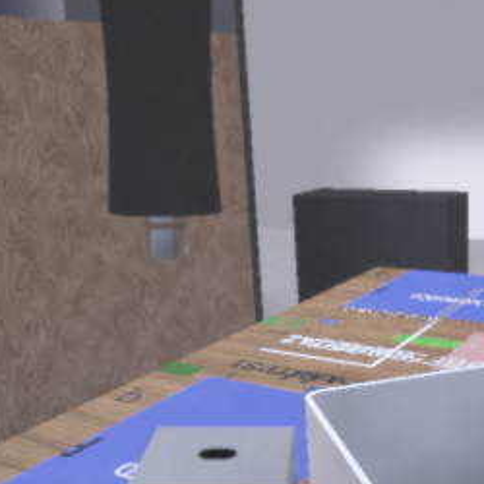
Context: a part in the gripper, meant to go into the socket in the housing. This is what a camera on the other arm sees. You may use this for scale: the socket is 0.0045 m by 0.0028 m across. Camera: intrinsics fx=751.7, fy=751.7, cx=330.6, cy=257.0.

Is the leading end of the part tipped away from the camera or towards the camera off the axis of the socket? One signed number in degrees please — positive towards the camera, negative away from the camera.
0.0
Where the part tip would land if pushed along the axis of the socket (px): (176, 448)
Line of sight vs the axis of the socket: 63.9°
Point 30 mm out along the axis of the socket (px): (208, 190)
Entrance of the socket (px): (217, 453)
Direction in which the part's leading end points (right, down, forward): [0.00, 0.98, 0.20]
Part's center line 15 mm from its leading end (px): (161, 116)
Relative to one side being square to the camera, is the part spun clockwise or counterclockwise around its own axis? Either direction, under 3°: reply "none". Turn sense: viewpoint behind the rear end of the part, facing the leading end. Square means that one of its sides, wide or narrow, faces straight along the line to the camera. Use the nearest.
Clockwise
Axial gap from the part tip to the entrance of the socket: 22.7 mm
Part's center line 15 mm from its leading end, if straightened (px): (161, 116)
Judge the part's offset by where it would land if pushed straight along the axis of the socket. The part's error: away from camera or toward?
Away from the camera.
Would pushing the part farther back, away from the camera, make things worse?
Yes
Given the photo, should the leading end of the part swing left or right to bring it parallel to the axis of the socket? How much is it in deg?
0.0°
